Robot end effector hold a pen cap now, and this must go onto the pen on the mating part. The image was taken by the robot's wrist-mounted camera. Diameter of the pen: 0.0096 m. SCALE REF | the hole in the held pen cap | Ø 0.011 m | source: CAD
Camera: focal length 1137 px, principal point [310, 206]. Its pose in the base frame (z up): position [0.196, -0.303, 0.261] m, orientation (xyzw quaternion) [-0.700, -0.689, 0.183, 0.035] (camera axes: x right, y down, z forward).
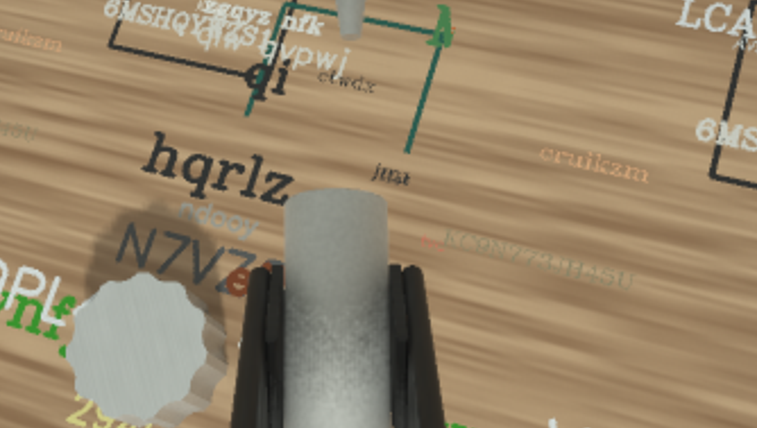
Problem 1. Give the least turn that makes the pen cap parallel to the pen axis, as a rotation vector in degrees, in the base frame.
[0, 5, -1]

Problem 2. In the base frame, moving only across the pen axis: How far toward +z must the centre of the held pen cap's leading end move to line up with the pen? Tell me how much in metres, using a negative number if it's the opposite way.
-0.001

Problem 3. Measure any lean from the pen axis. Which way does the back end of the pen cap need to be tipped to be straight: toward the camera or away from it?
The back end needs to be tipped away from the camera.

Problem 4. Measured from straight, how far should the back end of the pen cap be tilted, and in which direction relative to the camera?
5.1°, away from the camera

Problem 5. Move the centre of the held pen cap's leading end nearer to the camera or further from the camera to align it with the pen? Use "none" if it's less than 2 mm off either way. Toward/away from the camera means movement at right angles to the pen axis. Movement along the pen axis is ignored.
none

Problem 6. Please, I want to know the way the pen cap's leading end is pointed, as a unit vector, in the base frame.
[-1.00, -0.01, 0.03]

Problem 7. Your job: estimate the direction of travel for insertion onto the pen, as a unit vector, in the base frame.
[-0.99, 0.00, 0.12]
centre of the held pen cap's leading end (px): [336, 202]
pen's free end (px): [351, 37]
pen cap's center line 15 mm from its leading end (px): [336, 309]
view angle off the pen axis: 70.3°
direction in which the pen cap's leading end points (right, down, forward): [0.00, -0.96, 0.28]
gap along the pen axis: 0.024 m
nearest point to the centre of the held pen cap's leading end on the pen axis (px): [353, 203]
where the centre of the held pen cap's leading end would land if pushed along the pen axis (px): [334, 35]
